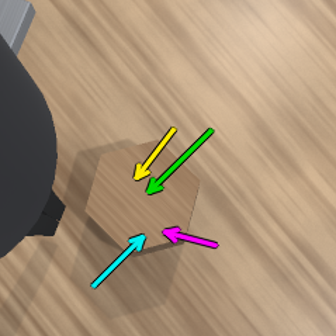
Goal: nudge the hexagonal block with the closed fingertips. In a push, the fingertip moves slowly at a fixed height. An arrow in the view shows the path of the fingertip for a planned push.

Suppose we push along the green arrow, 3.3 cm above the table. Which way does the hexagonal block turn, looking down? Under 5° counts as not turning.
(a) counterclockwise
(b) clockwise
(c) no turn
c
